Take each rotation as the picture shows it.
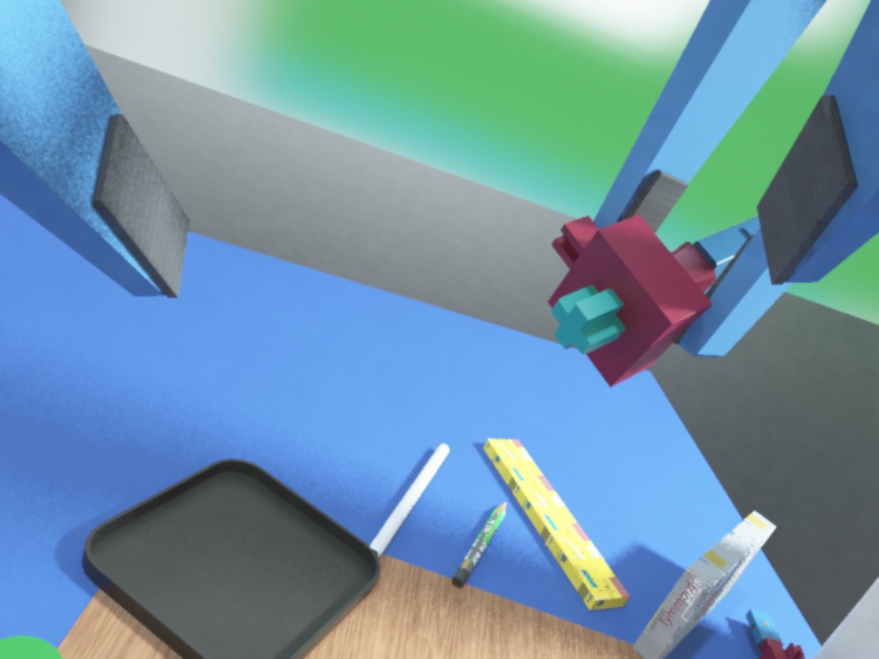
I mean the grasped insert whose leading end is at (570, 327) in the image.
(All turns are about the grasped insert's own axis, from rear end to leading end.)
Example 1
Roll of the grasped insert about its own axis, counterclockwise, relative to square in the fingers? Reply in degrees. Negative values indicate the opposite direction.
-16
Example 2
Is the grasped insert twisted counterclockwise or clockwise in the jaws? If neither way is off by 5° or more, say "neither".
Clockwise
